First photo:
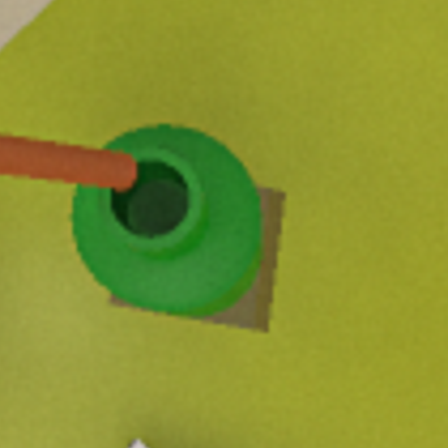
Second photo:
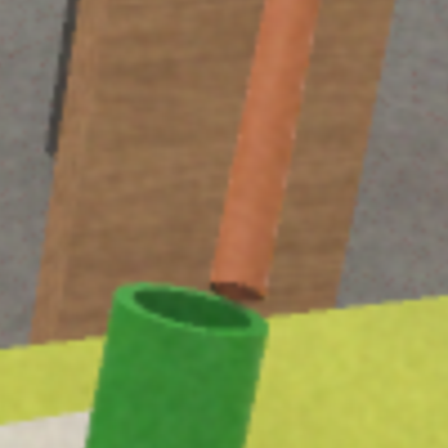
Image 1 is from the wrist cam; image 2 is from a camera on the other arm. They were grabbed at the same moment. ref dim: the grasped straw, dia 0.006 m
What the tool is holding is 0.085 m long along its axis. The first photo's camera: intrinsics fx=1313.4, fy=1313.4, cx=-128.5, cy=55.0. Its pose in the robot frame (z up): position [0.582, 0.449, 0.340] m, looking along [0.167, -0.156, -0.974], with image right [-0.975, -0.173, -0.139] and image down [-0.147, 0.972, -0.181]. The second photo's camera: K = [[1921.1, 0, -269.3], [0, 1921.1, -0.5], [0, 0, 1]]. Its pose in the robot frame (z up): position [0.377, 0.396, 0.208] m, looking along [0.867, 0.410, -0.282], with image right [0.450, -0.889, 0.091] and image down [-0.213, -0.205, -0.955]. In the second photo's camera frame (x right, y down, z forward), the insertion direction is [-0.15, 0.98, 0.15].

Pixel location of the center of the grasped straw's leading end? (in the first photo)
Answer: (122, 170)

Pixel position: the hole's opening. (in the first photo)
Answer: (149, 198)

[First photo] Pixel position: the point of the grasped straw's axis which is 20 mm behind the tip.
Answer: (37, 159)

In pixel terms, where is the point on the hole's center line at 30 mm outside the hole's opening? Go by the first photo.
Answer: (132, 177)

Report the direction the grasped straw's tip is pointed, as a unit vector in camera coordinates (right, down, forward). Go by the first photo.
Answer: [0.76, 0.14, 0.63]

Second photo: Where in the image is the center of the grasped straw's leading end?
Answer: (236, 292)

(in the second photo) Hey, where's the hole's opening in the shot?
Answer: (191, 309)

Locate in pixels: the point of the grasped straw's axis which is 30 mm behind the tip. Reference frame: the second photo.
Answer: (283, 48)

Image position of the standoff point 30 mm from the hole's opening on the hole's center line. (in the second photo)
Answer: (246, 36)

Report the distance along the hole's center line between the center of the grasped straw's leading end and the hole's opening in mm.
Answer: 1.8 mm

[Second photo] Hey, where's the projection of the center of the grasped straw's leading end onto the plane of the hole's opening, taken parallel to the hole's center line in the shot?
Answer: (233, 308)

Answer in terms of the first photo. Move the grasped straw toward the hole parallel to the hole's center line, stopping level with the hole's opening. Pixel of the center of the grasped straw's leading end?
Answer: (123, 172)

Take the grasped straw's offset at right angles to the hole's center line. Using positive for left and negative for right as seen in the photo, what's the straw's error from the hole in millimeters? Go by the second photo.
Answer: -4.3 mm

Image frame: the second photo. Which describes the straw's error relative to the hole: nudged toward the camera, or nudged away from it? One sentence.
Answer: It's nudged away from the camera.

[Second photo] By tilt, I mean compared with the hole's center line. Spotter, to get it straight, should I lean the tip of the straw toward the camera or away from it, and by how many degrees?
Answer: Away from the camera, 33°

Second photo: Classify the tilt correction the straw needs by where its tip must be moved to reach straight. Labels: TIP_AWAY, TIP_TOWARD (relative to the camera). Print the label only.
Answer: TIP_AWAY
